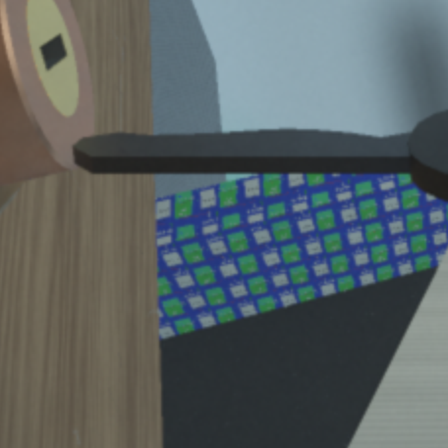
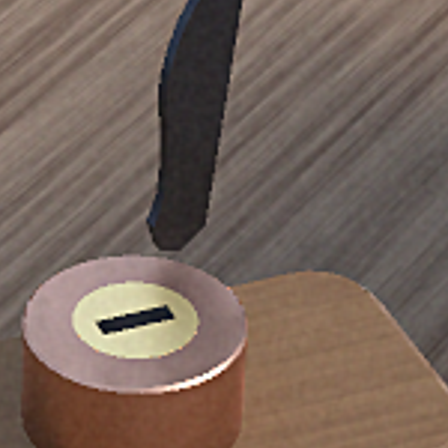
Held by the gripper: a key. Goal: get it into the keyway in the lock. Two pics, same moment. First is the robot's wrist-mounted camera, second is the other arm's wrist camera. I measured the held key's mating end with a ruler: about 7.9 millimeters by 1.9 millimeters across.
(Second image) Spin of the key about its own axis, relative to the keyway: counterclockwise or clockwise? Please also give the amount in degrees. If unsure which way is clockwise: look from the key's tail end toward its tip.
counterclockwise, 3 deg
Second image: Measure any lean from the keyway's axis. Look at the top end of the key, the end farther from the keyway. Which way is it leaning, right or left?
Right
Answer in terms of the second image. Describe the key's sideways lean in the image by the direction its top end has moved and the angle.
Right, 6°
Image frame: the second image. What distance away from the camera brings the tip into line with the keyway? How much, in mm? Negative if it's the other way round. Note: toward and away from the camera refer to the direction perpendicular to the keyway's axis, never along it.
-11.5
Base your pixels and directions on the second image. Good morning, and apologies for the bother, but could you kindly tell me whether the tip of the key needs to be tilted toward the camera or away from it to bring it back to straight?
Away
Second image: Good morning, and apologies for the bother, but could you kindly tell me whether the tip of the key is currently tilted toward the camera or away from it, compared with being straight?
Toward
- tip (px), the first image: x=78, y=150
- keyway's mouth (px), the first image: x=53, y=51
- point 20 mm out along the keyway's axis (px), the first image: x=248, y=11
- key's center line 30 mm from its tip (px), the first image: x=382, y=150
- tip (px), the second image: x=167, y=247
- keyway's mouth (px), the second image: x=135, y=320
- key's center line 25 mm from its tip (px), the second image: x=201, y=34
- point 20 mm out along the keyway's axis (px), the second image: x=141, y=169
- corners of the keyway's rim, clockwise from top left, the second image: x=94, y=321, x=166, y=305, x=176, y=318, x=103, y=335
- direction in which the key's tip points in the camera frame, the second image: [-0.12, 0.87, 0.48]
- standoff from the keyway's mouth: 1.7 mm
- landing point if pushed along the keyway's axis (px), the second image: x=166, y=260
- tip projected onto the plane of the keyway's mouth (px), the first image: x=60, y=154
